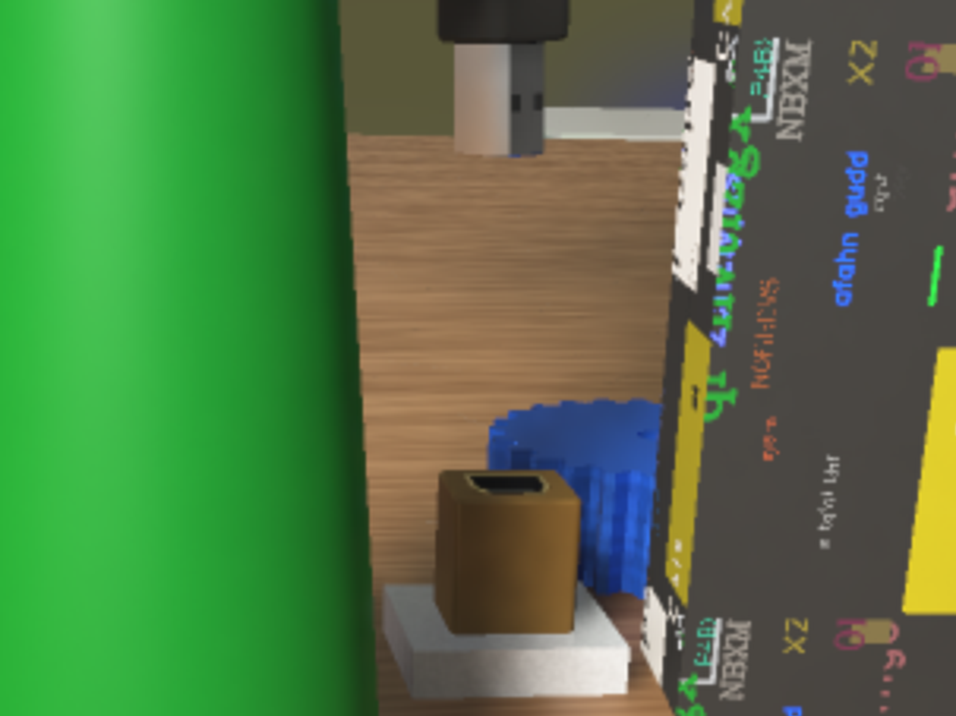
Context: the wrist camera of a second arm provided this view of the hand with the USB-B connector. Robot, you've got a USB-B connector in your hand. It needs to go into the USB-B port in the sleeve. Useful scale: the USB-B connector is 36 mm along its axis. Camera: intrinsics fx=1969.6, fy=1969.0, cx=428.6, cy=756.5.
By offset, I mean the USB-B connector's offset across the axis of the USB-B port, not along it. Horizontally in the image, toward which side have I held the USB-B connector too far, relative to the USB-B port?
The left.
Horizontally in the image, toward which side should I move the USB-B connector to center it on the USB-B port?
The right.
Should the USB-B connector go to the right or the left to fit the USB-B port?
It should go to the right.
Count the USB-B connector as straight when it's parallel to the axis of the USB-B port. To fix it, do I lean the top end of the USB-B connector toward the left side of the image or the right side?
Right side
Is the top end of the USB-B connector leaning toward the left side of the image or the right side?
Left side
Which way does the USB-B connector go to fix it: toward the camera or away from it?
Away from the camera, 4 mm.
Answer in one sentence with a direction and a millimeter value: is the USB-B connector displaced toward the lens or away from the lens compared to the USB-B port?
It is displaced 4 mm toward the lens.
